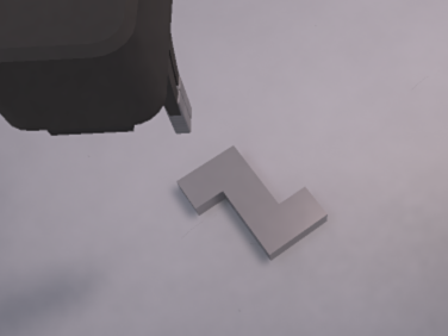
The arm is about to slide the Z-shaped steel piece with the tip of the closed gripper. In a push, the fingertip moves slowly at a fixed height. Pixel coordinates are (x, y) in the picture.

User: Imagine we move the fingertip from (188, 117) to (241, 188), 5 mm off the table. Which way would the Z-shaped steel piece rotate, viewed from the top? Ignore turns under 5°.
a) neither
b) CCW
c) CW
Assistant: a
